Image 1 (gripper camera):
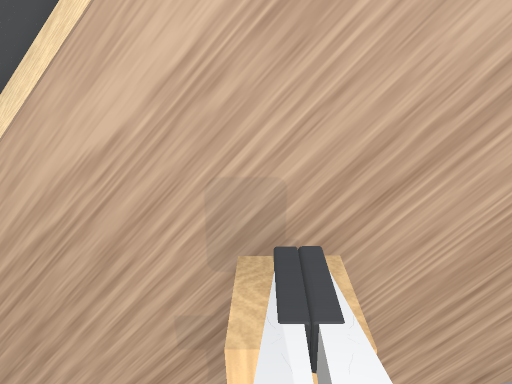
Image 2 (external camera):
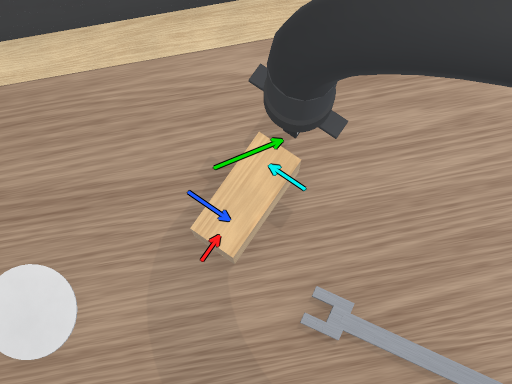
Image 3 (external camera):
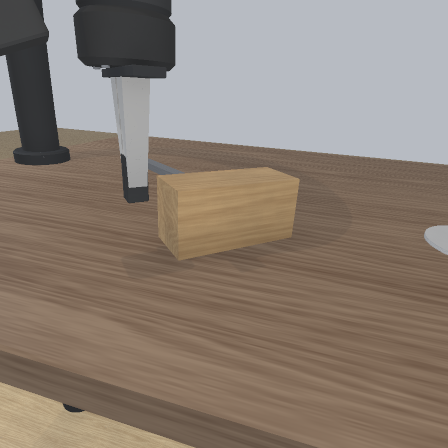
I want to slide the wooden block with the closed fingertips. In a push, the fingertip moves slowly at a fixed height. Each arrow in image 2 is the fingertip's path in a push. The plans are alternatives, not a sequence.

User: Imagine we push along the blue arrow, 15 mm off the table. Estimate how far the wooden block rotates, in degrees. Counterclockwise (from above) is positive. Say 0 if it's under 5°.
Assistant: 25

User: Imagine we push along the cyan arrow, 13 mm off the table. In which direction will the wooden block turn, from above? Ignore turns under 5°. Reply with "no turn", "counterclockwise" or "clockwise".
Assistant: counterclockwise
